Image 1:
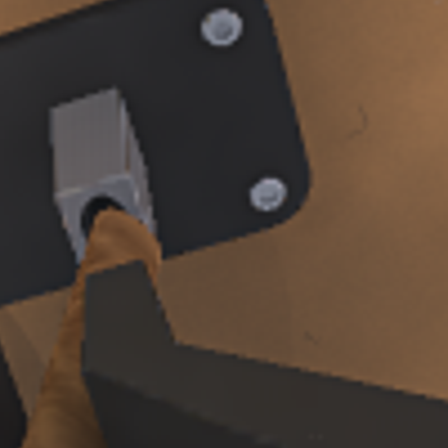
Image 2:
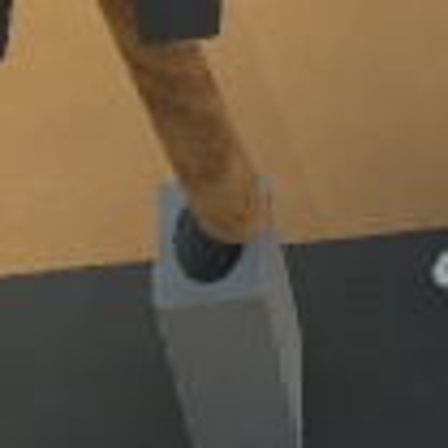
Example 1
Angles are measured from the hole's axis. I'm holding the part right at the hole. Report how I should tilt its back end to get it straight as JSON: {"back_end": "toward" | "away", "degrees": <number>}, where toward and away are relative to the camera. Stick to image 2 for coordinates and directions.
{"back_end": "toward", "degrees": 8}
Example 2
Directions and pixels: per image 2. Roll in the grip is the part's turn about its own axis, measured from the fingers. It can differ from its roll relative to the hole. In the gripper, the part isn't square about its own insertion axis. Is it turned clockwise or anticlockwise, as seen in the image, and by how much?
anticlockwise, 27°
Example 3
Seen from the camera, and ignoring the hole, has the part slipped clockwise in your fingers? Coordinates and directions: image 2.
No
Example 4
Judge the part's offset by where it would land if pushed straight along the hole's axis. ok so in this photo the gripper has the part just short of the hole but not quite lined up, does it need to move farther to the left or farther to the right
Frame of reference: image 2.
farther to the left
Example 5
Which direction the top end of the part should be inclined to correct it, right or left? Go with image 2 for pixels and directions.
It should be inclined to the right.
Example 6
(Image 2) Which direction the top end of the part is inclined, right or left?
It is inclined to the left.
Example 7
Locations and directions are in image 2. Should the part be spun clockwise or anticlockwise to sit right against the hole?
clockwise
